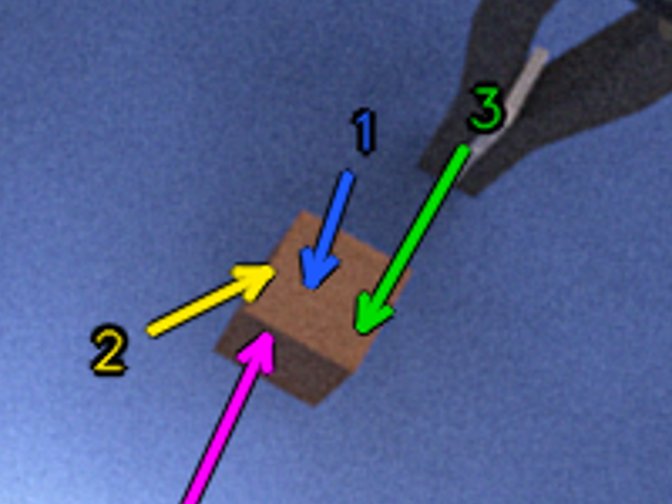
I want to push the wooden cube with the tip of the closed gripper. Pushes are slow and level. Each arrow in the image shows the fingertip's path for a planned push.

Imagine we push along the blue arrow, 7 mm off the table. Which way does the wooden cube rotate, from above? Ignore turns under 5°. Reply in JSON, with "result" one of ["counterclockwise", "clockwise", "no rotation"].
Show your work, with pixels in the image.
The push goes from [347, 175] to [311, 282].
In the image, it goes mostly down.
The center of mass is at [308, 312]. Projected to the push's height, it's at [298, 323].
The push's line passes through the center of mass.
Pushing down, through the center of mass, slides it with almost no turn.
Answer: {"result": "no rotation"}
